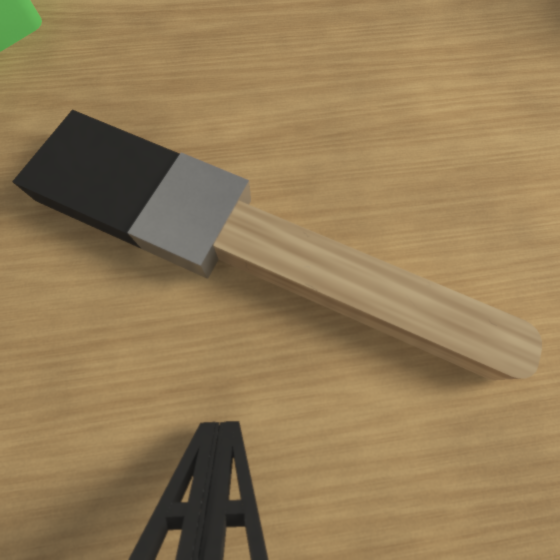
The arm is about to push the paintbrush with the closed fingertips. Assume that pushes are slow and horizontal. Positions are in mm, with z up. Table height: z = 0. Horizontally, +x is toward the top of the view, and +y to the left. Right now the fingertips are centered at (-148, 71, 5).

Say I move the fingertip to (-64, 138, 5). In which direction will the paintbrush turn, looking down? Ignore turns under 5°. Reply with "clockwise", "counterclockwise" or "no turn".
clockwise
